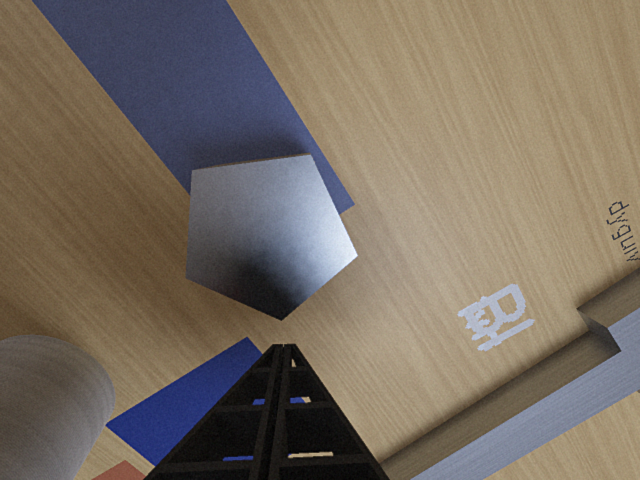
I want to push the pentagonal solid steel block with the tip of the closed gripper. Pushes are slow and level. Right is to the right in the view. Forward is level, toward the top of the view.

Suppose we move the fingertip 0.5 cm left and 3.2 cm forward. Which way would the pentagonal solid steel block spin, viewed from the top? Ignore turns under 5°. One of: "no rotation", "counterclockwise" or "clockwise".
no rotation
